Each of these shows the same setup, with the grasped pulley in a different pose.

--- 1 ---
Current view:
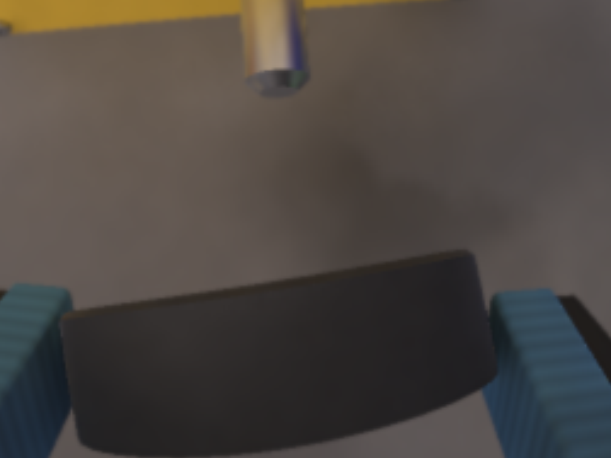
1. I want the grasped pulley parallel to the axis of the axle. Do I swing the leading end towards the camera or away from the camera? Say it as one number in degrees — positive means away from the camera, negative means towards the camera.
-1

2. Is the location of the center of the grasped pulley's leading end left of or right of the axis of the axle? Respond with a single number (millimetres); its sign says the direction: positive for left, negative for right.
+3.1

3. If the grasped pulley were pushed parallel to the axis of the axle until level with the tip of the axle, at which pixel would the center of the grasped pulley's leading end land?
(253, 96)

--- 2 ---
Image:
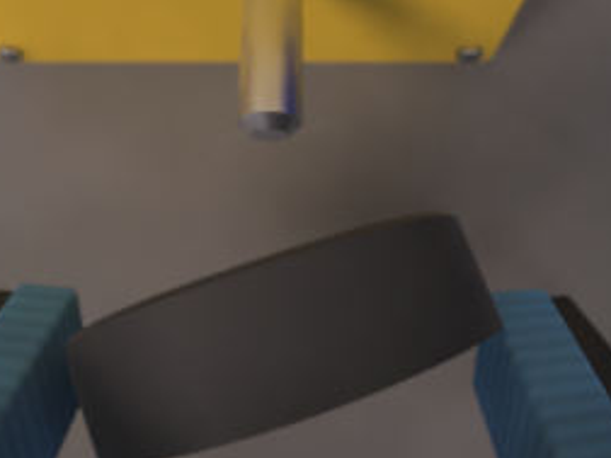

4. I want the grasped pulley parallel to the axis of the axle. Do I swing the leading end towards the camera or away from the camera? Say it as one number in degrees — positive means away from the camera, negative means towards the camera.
-2

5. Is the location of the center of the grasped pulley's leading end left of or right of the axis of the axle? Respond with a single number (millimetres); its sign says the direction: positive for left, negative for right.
+0.4

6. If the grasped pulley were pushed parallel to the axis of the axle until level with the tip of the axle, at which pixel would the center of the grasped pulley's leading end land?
(266, 138)

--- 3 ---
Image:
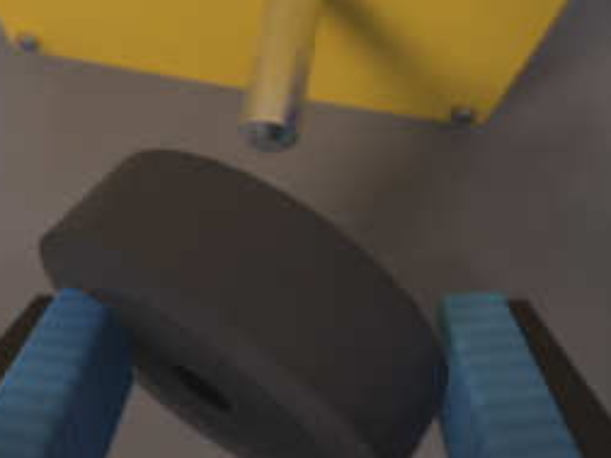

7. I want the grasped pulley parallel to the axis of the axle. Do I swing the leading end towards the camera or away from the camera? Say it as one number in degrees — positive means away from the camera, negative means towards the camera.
-15

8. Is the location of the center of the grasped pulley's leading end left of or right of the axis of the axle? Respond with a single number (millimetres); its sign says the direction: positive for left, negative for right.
-3.7

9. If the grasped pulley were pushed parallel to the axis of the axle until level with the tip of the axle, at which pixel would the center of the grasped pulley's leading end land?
(294, 150)

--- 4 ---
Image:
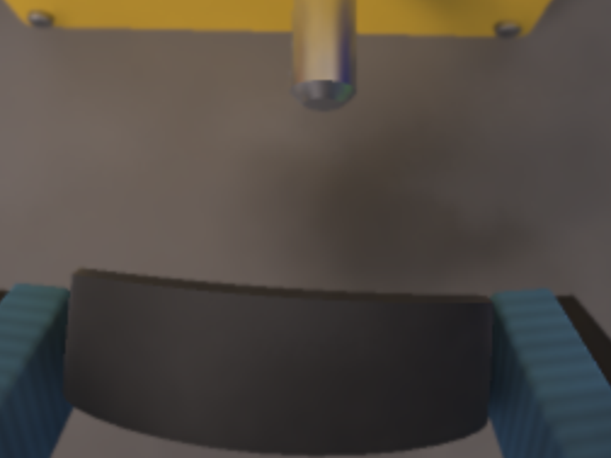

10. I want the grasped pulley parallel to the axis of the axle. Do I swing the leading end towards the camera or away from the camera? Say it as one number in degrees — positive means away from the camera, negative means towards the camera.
+3

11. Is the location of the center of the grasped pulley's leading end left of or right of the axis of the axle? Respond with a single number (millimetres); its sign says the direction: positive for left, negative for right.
+4.0

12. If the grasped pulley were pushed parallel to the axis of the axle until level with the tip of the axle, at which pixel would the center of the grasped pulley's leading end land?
(289, 110)

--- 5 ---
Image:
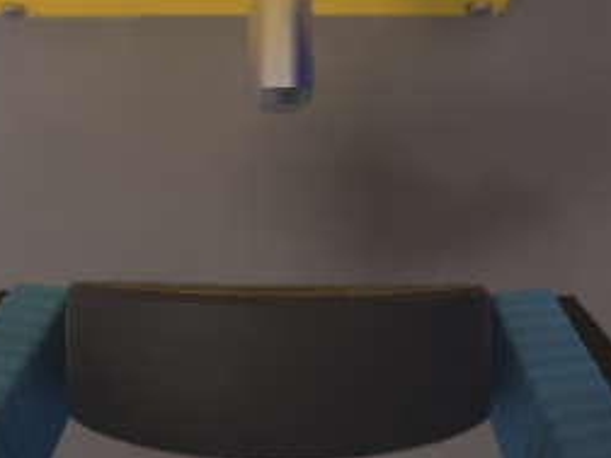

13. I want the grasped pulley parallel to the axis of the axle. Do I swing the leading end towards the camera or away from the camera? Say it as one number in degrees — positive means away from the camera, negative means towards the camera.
0

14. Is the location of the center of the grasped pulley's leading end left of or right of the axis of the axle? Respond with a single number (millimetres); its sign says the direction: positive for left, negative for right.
-0.1

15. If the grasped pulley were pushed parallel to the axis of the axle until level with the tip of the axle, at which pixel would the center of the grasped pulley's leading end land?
(280, 108)

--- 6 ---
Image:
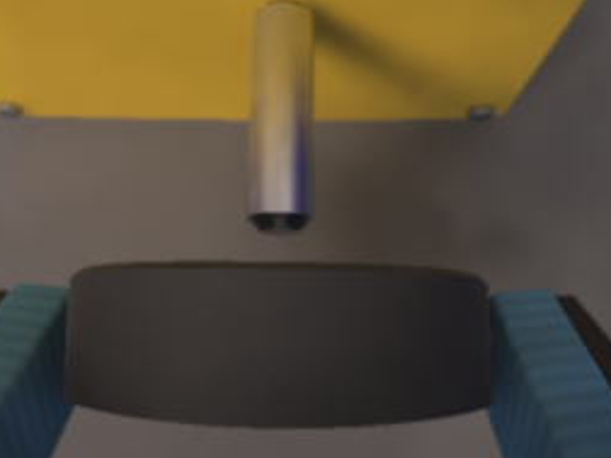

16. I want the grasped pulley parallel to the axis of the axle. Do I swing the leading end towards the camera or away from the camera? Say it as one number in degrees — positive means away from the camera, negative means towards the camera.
0

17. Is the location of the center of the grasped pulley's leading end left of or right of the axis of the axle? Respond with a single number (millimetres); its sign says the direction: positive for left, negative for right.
0.0

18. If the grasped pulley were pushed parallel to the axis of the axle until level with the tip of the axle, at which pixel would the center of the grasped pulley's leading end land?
(279, 232)

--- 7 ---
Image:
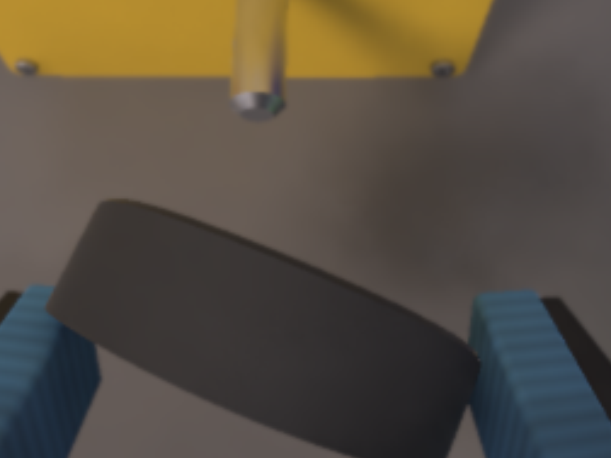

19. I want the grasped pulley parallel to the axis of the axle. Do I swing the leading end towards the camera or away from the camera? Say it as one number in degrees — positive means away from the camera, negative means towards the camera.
+3

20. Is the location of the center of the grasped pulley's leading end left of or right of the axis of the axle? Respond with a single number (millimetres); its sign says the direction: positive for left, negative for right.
-4.3

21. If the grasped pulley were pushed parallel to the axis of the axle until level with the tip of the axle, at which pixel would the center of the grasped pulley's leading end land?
(289, 89)

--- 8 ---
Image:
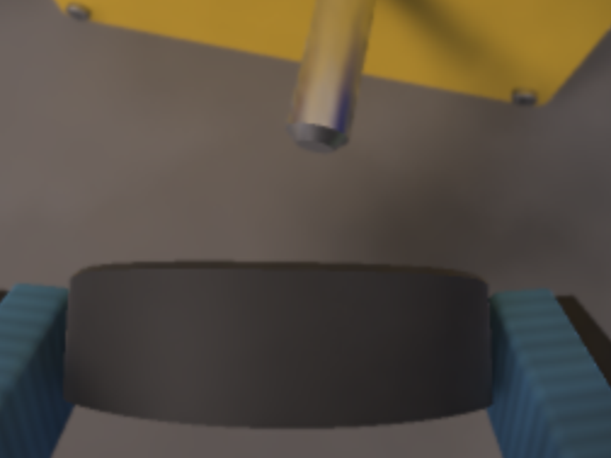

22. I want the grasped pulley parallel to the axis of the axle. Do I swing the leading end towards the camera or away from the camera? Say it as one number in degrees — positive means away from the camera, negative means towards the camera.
-1

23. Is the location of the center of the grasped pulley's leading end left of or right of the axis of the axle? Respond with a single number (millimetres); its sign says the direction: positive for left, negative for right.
+0.5

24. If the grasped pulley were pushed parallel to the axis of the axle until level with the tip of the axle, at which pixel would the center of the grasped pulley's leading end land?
(311, 142)
